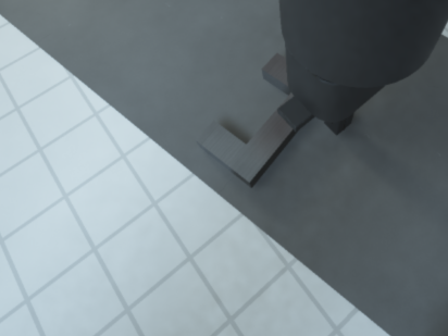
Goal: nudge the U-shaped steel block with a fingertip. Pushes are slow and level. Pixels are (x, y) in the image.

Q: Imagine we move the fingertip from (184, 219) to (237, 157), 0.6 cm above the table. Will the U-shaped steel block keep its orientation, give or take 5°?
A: Yes.
